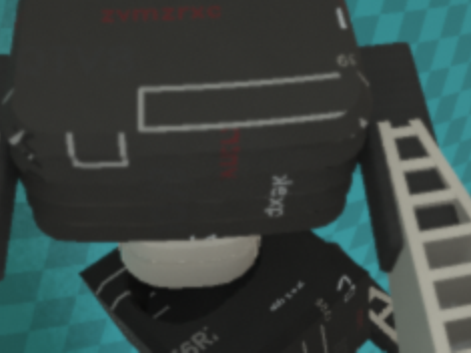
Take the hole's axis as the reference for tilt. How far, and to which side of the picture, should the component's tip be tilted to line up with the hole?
8° to the right

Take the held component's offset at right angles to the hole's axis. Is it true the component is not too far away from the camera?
No

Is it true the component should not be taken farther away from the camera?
Yes

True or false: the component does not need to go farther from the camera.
True

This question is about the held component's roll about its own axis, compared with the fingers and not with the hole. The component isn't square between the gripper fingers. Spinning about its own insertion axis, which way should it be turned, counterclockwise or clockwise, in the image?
clockwise

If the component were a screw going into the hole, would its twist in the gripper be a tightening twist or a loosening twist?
It would be a loosening twist of 2 degrees.

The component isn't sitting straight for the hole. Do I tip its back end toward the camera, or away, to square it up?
Away

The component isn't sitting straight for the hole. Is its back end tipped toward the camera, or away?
Toward

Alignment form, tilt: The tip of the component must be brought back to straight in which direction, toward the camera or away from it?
The tip must be brought back 5° toward the camera.

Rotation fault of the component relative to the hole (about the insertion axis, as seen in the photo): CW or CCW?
CW
